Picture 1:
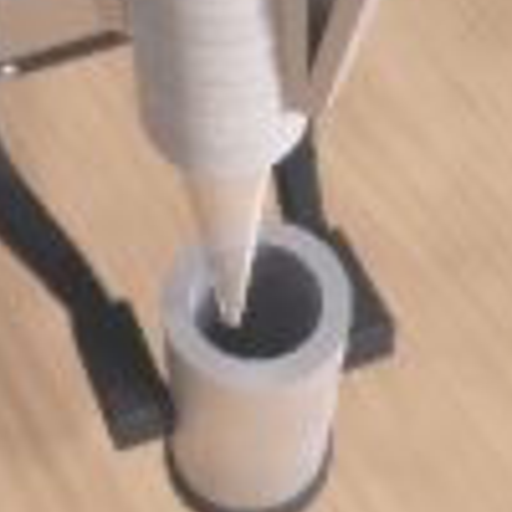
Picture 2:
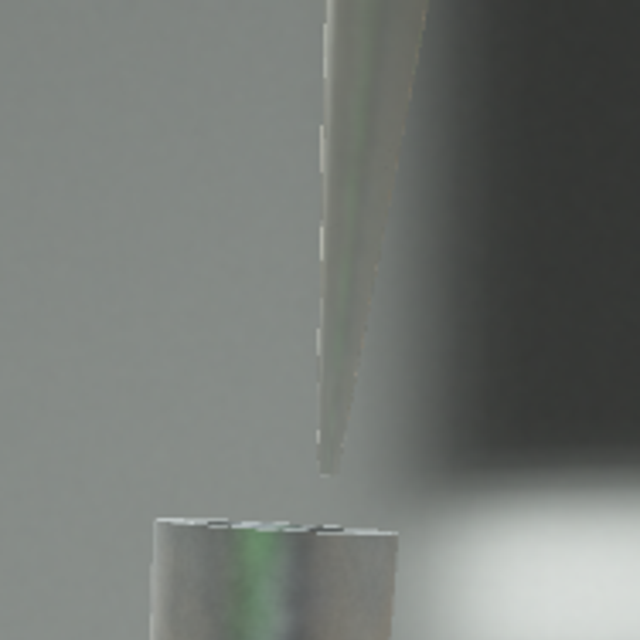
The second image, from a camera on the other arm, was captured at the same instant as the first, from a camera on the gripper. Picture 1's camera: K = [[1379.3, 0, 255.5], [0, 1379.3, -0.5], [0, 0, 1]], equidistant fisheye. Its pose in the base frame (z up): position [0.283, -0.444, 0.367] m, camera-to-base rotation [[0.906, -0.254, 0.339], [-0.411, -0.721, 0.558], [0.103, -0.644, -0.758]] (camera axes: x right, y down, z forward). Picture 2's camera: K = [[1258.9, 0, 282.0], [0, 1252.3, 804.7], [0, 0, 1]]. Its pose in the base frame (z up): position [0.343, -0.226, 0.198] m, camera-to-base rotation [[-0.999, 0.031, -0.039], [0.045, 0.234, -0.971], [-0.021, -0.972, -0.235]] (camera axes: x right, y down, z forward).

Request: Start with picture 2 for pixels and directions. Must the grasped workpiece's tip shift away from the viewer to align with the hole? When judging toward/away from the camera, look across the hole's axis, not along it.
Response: no

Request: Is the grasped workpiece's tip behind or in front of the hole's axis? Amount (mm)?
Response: behind, 4.0 mm

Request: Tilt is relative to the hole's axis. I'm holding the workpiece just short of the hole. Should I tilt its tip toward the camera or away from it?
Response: Away from the camera.

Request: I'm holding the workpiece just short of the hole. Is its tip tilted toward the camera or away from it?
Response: Toward the camera.

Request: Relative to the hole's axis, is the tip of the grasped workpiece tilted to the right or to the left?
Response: left
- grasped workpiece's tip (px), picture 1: [231, 317]
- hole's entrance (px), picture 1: [256, 300]
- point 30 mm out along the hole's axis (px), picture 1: [262, 190]
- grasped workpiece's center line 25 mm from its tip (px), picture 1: [228, 234]
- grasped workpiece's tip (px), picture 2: [326, 475]
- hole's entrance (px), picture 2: [276, 526]
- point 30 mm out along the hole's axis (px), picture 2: [293, 233]
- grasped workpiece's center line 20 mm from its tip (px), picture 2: [346, 286]
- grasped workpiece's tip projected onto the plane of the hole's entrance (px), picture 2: [323, 528]
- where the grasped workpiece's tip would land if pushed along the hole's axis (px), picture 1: [231, 336]

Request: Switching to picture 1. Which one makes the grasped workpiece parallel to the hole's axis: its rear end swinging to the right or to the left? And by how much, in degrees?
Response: right, 1.4 degrees
